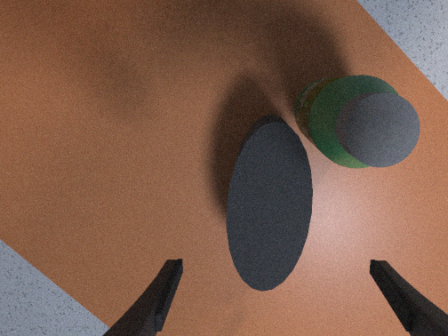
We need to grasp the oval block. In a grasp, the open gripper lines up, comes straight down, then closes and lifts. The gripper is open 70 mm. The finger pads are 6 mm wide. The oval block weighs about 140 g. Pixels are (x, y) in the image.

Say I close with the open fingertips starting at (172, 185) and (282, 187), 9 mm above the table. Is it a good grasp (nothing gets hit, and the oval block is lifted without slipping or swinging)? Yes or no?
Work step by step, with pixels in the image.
Way in: a finger hits the oval block at (290, 212).
Answer: No
